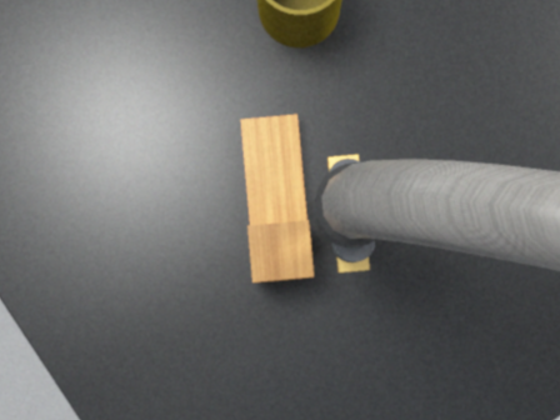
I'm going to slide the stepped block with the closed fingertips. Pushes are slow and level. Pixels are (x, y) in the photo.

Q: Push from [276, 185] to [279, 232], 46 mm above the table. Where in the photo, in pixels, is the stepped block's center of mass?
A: [278, 225]

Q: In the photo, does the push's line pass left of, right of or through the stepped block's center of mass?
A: Through it

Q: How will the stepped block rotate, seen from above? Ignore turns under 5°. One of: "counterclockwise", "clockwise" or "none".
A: none
